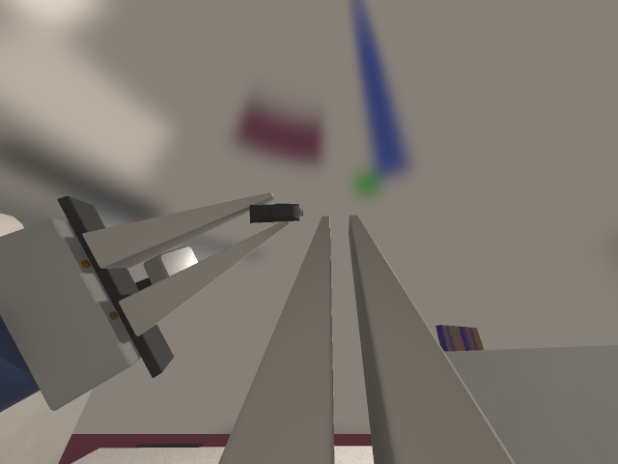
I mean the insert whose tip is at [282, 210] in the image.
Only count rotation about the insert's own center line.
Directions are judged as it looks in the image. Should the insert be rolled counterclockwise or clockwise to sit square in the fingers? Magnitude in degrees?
counterclockwise, 24°
